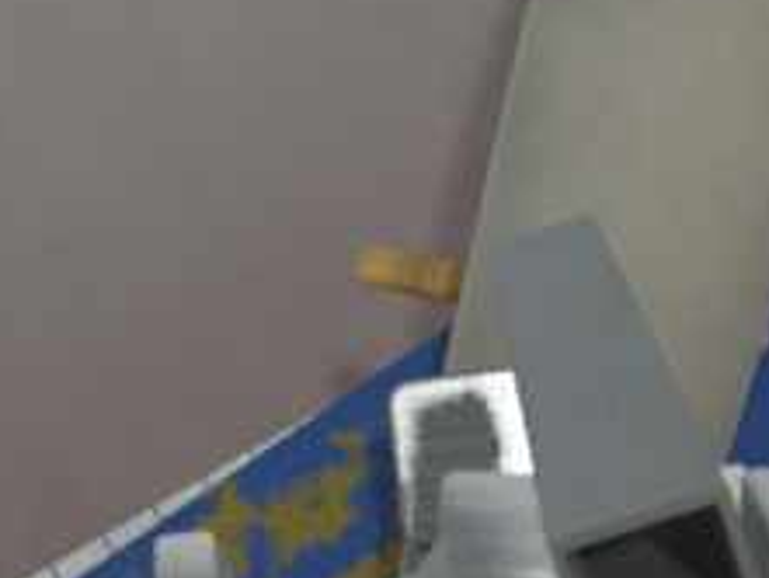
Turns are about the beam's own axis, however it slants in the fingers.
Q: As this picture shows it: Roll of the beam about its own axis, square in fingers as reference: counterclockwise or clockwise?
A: counterclockwise
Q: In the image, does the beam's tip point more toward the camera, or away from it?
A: away
